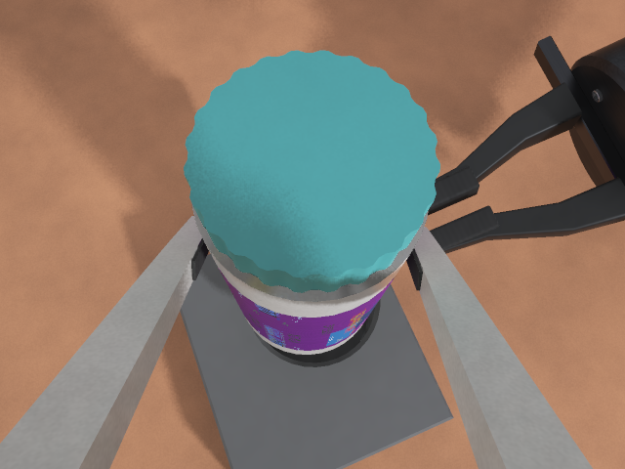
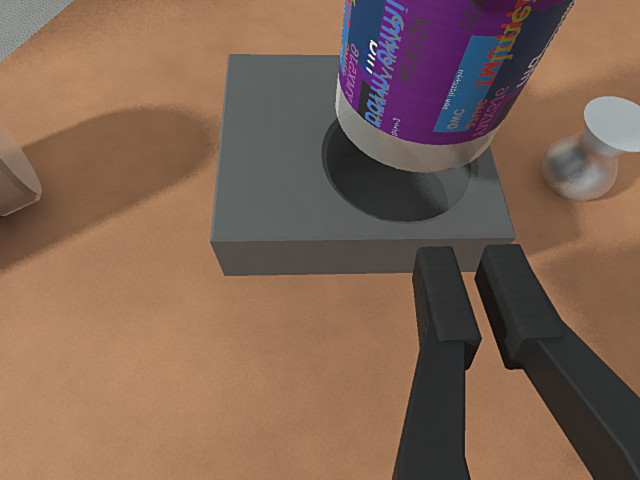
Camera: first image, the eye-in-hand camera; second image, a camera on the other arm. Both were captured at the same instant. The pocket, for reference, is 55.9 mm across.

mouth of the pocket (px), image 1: (313, 298)
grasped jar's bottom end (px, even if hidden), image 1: (306, 287)
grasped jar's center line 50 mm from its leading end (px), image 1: (308, 249)
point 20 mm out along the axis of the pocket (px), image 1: (314, 287)
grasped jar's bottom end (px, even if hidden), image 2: (414, 111)
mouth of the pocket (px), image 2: (399, 155)
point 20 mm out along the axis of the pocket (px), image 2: (412, 117)
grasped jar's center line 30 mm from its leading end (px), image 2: (439, 32)
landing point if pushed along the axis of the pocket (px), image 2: (401, 149)
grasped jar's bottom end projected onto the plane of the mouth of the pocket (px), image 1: (305, 298)
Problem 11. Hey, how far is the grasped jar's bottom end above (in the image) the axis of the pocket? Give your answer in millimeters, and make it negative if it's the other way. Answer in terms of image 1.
0.0
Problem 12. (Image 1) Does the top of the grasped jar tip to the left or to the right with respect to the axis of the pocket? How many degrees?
0 degrees
